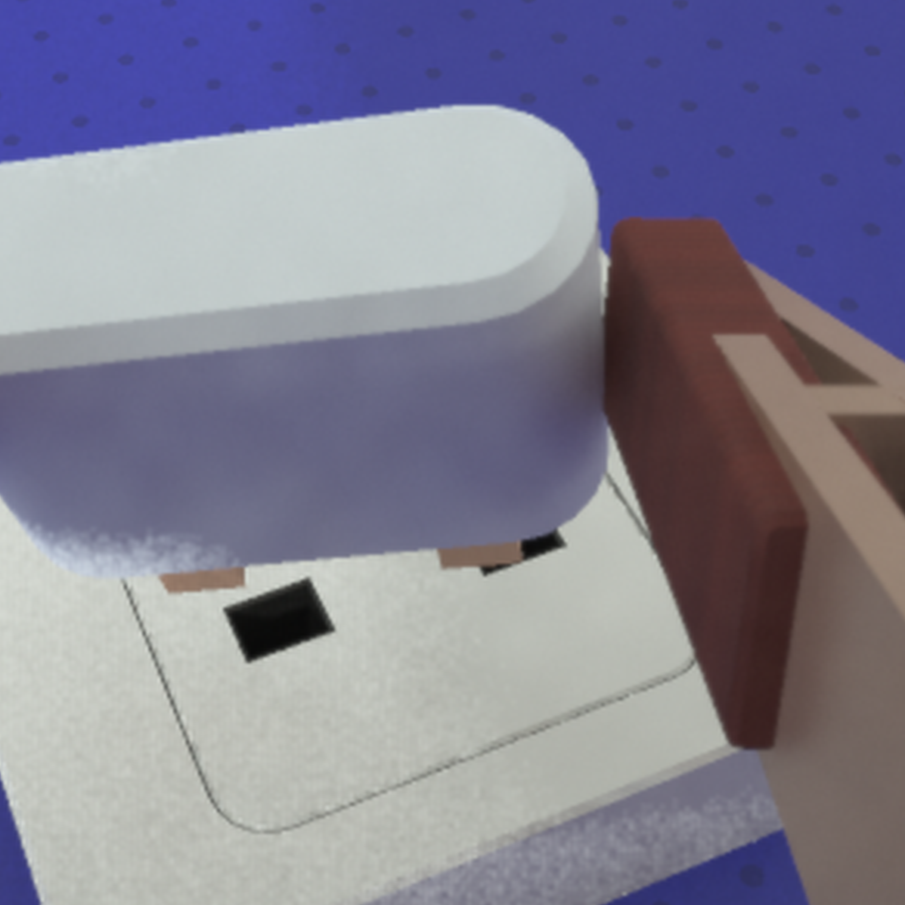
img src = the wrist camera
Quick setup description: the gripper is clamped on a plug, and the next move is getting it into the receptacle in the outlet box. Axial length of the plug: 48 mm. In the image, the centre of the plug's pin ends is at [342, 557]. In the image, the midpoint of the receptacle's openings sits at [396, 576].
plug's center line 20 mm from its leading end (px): [300, 445]
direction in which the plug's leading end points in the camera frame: [0.18, 0.52, 0.83]
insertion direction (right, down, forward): [0.03, 0.66, 0.75]
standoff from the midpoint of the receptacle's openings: 11.3 mm
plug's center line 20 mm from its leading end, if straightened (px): [343, 404]
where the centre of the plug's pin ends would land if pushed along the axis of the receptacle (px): [342, 630]

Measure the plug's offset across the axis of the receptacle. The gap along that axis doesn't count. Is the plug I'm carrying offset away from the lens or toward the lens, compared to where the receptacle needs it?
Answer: It's offset toward the lens.

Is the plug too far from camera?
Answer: No

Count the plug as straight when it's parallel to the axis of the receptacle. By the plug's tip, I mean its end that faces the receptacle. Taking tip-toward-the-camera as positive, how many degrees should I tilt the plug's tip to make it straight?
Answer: 10 degrees

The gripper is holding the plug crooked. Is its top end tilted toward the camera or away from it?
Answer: toward

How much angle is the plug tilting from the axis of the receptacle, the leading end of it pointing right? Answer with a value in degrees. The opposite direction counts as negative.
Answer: 8

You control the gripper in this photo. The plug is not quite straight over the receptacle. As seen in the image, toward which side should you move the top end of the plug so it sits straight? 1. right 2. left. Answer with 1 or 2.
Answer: 1

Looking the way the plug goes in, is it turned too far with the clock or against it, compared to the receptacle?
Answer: With it

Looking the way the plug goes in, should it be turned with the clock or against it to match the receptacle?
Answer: Against it
